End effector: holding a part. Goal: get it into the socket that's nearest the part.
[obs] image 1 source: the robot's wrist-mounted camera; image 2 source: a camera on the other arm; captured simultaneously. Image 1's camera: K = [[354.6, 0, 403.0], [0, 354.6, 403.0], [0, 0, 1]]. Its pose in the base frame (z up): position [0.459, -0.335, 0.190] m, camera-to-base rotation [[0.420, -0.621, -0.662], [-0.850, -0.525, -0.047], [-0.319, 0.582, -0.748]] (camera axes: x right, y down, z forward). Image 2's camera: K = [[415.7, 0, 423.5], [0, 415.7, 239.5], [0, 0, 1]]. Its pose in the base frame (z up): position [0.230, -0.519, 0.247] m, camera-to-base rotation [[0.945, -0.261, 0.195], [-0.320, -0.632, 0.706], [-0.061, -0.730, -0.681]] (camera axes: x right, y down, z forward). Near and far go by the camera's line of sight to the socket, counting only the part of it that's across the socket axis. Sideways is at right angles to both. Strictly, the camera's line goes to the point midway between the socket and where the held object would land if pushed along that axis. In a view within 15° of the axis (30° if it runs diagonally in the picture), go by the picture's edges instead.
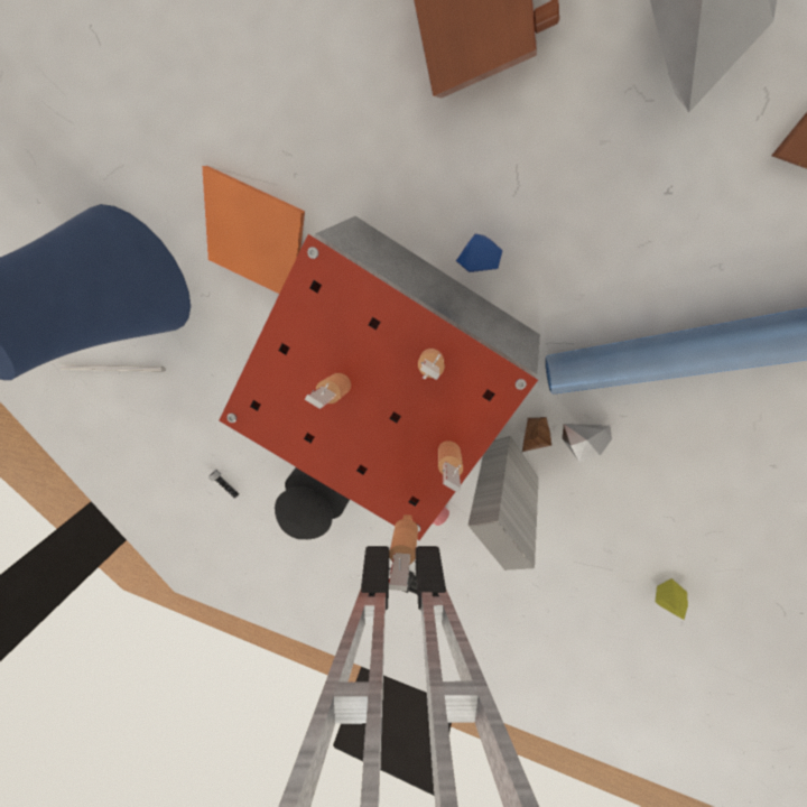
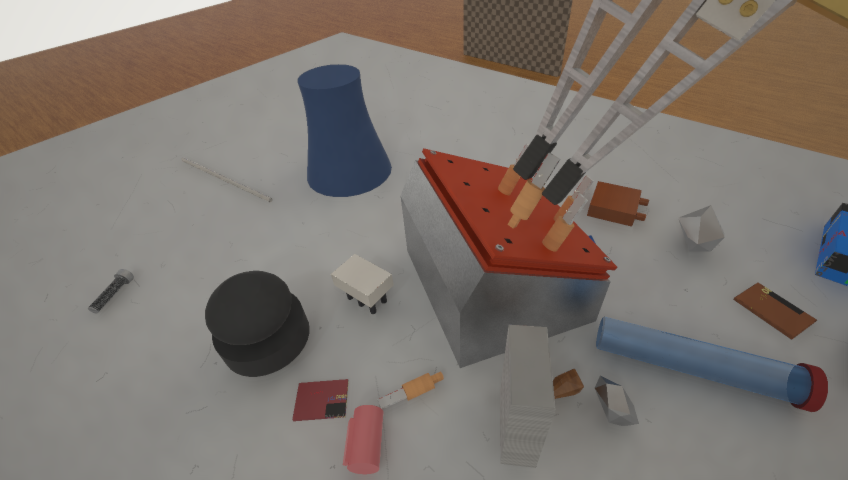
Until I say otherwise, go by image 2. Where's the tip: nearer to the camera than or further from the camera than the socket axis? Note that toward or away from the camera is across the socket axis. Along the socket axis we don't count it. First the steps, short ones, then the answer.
Image 2: tip at (511, 225), socket at (508, 240)
Image 1: tip at (407, 518), socket at (413, 501)
Let g be the gap along the axis, d the offset away from image 2's camera, and s the offset to the right in image 2
s ≈ -2.8 mm
In image 2 it looks 7.8 mm out along the axis: 0.9 g + 0.44 d = 7.8
In image 1 it looks 8.0 mm out along the axis: 0.49 g - 0.82 d - 0.29 s = 8.0
Solving: g = 10.0 mm, d = -2.8 mm
Answer: nearer

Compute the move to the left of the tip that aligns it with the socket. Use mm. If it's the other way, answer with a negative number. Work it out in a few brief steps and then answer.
Tip at (511, 225), socket at (508, 240)
Gap along the axis ≈ 10.0 mm
Pushed straight in, it lands at (503, 240)
Its miss has a component of 5.1 px to the left
Scale that way ≈ 1.85 px/mm
Offset = 5.1 / 1.85 = 2.8 mm
Answer: -2.8

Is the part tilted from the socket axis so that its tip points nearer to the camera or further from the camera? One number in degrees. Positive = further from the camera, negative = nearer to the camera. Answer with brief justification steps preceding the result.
Tip at (511, 225)
30 mm back along its center line: (540, 178)
If it were straight, that would be at (540, 178)
The difference has a component of 0.0 px further from the camera
At about 0.6 px/mm, that's 0.0 / 0.6 = 0.0 mm
Its tail end leans asin(0.0 / 30) = 0° that way
Answer: 0

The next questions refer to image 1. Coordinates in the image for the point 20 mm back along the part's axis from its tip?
(403, 546)

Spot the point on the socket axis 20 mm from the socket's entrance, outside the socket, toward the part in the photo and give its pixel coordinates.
(410, 524)

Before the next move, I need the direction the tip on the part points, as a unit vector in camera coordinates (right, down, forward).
[0.10, -0.24, 0.97]

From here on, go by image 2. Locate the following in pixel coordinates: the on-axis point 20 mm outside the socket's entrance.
(526, 211)

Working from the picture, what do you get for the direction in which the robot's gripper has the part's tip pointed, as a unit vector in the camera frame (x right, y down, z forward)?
[-0.37, 0.77, 0.52]

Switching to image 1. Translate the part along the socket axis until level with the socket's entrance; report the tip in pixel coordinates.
(409, 507)
